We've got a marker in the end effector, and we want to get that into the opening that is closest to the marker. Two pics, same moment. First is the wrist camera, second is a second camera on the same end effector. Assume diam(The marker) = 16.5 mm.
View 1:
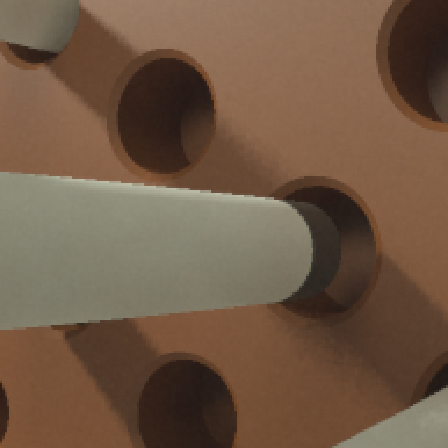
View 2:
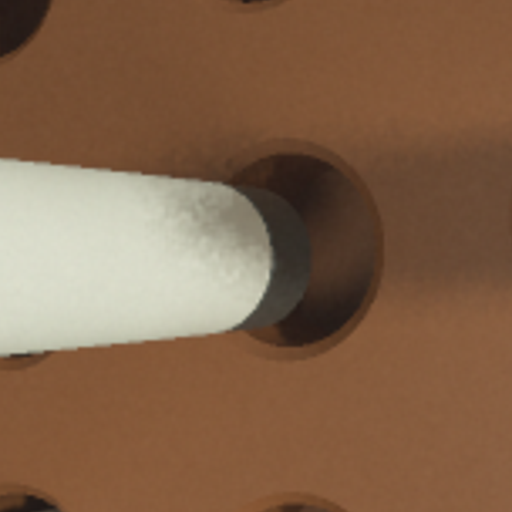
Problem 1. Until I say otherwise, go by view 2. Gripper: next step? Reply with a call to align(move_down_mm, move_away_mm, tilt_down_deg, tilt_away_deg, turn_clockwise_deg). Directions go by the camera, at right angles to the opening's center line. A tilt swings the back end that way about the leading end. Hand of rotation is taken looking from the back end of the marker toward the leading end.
align(-1.0, -0.6, 0, 0, 0)
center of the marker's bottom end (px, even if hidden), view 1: [300, 250]
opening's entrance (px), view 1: [312, 252]
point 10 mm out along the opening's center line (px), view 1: [290, 252]
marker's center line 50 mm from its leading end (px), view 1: [137, 250]
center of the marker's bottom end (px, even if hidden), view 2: [252, 258]
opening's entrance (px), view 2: [282, 249]
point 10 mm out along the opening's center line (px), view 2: [250, 249]
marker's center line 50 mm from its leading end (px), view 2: [18, 257]
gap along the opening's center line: 8.3 mm
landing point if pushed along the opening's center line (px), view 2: [278, 258]
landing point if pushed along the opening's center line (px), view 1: [318, 250]
